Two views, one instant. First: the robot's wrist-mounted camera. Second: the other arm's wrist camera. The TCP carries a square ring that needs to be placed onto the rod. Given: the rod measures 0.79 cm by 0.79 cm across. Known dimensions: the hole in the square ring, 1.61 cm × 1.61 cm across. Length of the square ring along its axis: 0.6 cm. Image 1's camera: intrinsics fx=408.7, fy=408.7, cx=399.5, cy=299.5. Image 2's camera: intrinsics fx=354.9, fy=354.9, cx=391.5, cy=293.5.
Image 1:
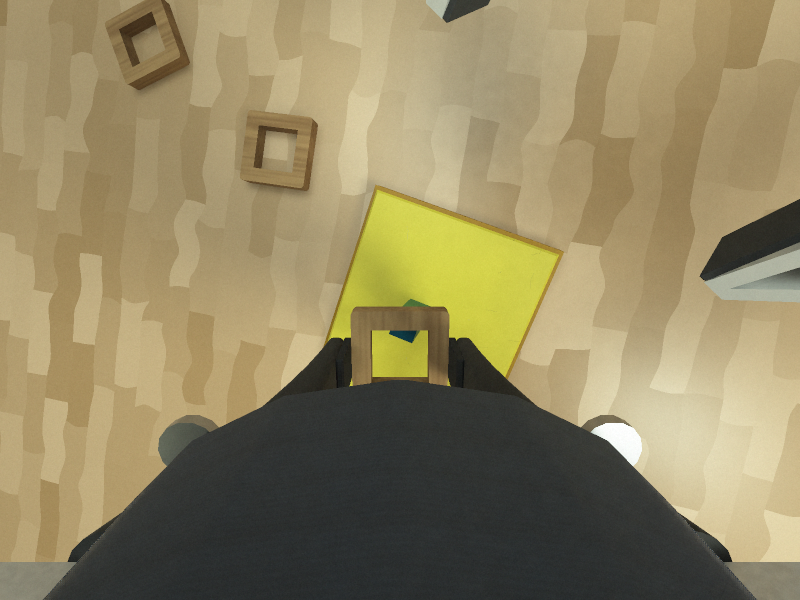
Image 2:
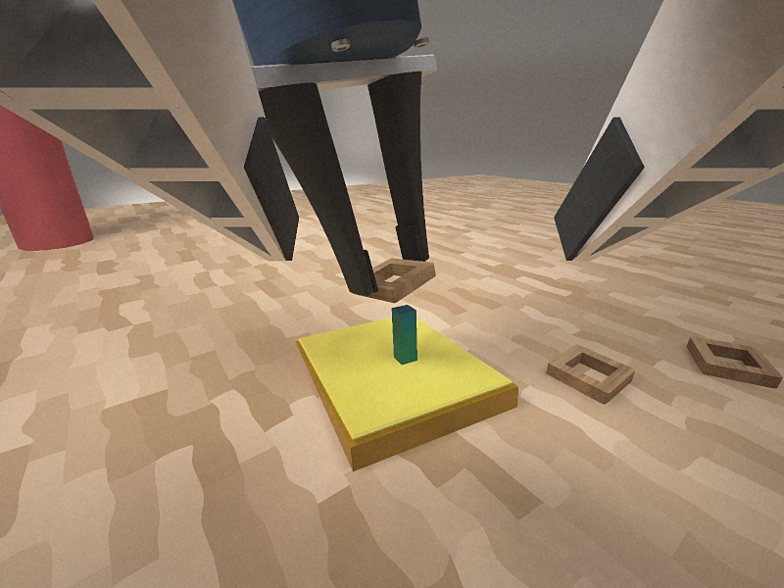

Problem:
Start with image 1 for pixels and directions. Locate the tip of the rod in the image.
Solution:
(404, 327)
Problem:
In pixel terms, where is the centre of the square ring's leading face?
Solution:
(399, 350)
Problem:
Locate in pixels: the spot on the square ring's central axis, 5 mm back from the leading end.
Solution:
(399, 357)
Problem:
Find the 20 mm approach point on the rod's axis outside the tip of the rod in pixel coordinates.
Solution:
(390, 344)
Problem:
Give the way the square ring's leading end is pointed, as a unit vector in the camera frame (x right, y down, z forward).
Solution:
[0.00, -0.23, 0.97]
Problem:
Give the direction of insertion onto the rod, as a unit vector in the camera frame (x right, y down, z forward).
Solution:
[0.20, -0.16, 0.97]
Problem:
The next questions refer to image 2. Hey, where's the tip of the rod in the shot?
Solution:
(403, 308)
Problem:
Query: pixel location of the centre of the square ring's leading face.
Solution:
(394, 284)
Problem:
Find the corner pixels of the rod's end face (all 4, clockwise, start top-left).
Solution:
(391, 307), (407, 304), (416, 310), (399, 313)
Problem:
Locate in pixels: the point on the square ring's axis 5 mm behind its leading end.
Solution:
(391, 274)
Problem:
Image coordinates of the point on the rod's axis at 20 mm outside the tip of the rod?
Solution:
(402, 263)
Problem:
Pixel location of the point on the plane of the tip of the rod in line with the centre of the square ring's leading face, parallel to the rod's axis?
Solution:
(395, 307)
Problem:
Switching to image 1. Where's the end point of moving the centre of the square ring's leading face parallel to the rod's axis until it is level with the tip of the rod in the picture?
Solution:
(406, 341)
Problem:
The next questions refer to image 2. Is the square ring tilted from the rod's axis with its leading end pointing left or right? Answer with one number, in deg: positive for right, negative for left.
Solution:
+10.4
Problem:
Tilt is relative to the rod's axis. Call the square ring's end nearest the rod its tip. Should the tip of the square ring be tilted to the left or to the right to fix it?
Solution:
The tip should be tilted to the left.
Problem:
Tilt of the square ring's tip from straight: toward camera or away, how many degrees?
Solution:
Away, 5.9°
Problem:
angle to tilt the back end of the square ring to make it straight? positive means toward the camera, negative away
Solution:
-5.9°
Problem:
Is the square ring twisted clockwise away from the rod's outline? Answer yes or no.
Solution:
No
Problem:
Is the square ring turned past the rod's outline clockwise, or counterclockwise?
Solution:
counterclockwise
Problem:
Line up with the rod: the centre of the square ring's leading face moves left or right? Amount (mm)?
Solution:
Right, 4 mm
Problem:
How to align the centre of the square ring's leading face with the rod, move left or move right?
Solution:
Right
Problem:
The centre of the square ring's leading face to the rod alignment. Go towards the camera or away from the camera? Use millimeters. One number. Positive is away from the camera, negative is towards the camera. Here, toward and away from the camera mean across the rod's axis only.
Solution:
-3
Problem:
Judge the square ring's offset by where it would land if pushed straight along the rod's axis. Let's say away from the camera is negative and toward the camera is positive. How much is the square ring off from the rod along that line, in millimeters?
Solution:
-3 mm
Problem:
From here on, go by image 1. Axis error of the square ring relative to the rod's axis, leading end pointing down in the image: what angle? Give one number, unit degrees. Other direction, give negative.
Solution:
-3.4
